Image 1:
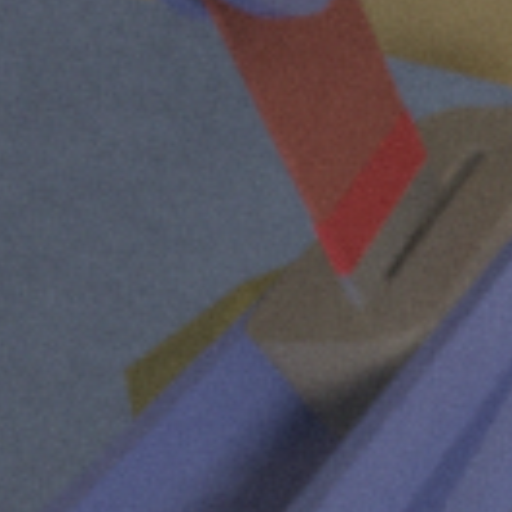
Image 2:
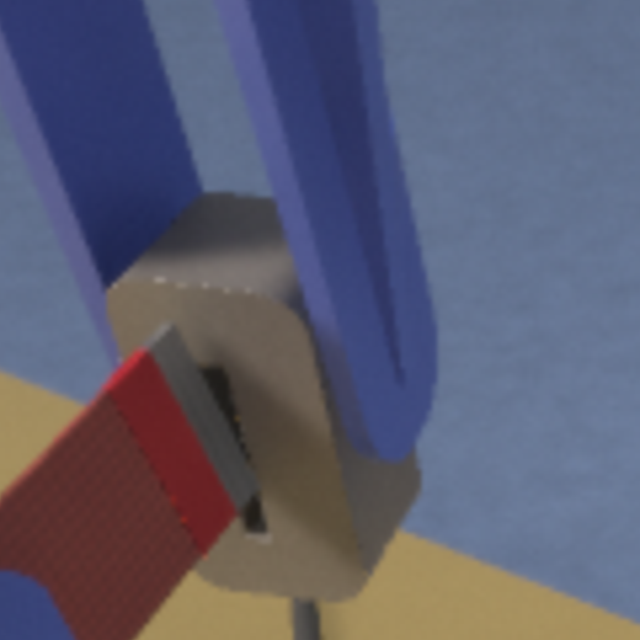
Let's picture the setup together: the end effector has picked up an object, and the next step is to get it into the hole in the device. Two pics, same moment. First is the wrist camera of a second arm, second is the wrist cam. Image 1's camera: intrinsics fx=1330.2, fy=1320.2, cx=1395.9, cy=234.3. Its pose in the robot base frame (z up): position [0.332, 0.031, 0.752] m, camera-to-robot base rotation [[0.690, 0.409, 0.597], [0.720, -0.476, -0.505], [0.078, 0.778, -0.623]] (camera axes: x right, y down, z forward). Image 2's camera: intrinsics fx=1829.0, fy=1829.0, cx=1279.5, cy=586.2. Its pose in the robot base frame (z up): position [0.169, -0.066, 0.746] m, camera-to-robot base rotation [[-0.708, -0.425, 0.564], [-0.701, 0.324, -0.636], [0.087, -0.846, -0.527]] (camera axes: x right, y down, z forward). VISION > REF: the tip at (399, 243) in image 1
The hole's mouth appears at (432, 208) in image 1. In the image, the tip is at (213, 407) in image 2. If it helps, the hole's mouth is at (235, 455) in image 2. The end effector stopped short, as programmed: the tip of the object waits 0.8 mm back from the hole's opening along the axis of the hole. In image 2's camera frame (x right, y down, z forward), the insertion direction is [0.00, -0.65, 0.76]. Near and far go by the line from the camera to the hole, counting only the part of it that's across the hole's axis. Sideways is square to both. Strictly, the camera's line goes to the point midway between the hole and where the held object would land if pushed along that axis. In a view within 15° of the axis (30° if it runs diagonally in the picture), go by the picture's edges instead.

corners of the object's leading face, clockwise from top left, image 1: (429, 187), (440, 186), (365, 306), (353, 307)
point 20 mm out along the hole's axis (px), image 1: (328, 51)
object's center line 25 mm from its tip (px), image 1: (301, 27)
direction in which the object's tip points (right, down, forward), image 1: [-0.11, 0.78, 0.62]
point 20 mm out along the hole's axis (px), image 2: (135, 591)
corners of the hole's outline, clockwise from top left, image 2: (199, 366), (222, 368), (268, 538), (247, 536)
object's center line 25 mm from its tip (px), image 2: (52, 592)
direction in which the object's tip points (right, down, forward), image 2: [0.12, -0.69, 0.72]
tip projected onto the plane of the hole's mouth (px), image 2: (217, 402)
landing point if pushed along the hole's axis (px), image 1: (403, 249)
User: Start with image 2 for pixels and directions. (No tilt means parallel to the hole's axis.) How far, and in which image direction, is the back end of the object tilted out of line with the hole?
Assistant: 2° to the left
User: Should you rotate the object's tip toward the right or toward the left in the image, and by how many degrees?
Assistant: Toward the left, 2°
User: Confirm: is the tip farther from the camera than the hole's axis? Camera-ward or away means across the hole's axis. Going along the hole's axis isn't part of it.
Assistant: no
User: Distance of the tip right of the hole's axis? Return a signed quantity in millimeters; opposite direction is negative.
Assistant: -4
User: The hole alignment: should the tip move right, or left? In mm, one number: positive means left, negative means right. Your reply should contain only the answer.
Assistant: -4
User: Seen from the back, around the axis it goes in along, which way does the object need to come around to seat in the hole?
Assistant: Clockwise
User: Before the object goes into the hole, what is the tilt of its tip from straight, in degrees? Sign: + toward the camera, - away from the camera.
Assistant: +7°
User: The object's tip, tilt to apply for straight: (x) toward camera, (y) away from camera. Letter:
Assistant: y
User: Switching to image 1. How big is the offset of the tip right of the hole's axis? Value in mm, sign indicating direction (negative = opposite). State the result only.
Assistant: -4
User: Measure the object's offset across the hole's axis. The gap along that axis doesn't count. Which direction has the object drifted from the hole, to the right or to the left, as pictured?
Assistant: It has drifted to the left.
